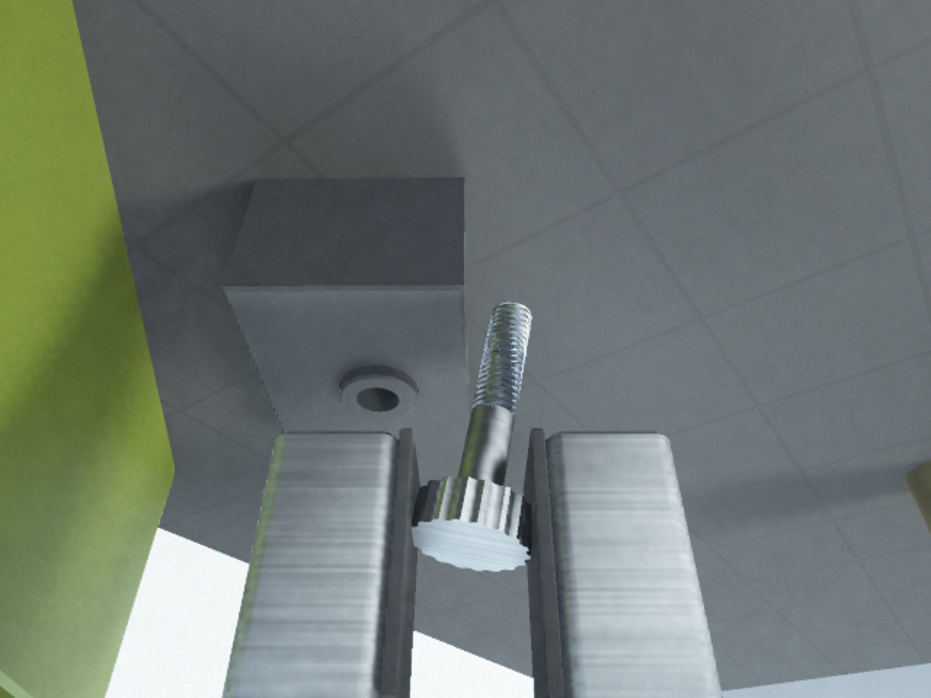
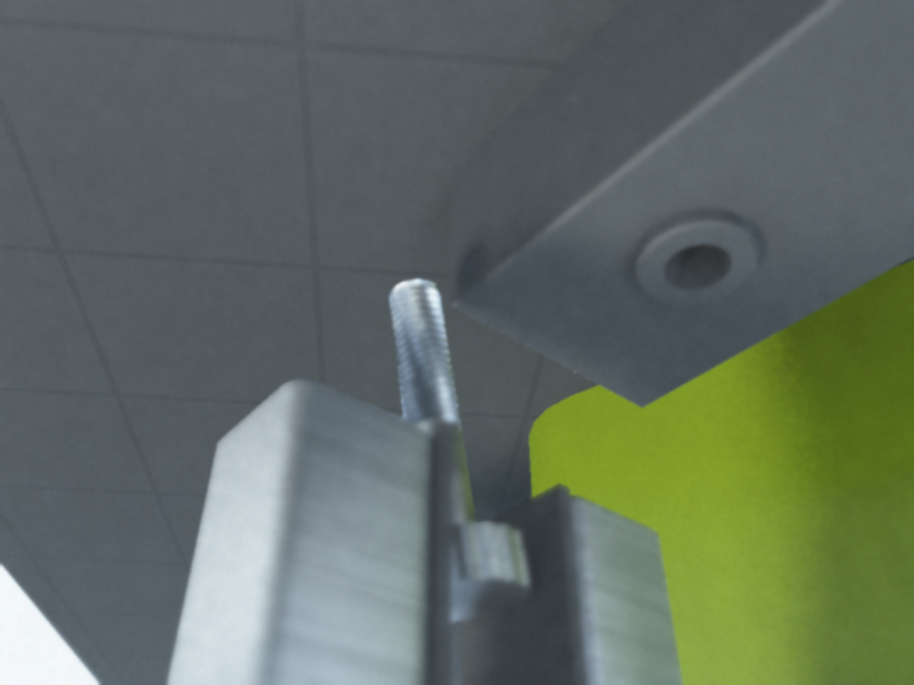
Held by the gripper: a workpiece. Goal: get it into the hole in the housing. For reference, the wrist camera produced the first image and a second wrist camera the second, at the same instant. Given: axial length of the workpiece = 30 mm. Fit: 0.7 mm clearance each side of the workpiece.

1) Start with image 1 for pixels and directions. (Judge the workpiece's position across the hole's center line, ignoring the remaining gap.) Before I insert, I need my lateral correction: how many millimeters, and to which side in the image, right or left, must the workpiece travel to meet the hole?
17.5 mm, left

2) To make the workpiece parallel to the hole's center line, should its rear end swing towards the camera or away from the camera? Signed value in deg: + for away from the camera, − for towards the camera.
-1

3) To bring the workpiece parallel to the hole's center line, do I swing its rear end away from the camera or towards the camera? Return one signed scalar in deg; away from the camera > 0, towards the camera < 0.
-1

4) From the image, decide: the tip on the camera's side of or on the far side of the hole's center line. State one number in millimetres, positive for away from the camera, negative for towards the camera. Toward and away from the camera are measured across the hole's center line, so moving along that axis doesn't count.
-20.8
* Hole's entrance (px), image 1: (377, 400)
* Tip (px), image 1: (512, 313)
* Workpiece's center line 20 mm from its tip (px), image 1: (485, 454)
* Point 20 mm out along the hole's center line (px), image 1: (364, 529)
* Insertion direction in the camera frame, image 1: [0.00, -0.77, 0.63]
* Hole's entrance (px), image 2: (697, 267)
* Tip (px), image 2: (414, 293)
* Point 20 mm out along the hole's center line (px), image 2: (739, 449)
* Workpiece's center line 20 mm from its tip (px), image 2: (440, 482)
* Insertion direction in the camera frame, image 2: [0.01, -0.79, 0.62]
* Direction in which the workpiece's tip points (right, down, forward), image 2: [-0.14, -0.84, 0.53]
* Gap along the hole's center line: 0.5 mm
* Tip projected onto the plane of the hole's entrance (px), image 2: (414, 289)
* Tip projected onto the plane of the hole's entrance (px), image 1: (512, 310)

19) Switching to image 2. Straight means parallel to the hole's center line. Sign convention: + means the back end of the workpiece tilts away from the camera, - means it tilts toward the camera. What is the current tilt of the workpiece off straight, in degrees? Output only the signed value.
+7
